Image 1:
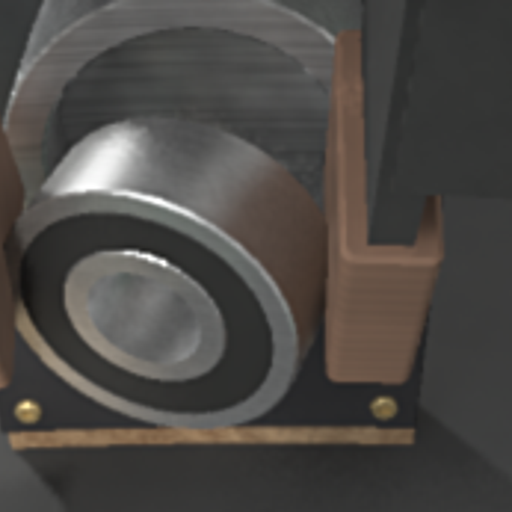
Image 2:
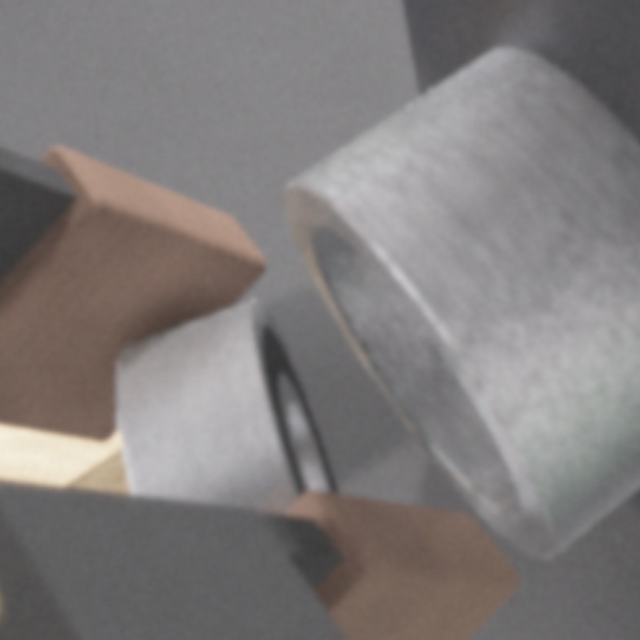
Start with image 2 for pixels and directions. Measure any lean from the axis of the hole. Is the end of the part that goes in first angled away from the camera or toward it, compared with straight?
toward
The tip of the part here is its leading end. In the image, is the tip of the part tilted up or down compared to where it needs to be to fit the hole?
down
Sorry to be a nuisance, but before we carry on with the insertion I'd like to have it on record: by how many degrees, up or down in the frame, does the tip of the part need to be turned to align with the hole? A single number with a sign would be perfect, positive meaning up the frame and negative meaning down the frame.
+16°
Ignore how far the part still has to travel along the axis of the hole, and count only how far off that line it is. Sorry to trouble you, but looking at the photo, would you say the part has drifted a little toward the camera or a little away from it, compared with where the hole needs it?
away
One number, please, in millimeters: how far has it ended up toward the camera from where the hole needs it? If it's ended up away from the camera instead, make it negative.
-3 mm
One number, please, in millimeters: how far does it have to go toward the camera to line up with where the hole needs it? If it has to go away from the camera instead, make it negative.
+3 mm
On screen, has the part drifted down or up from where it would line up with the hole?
Down
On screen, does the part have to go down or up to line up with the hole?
Up
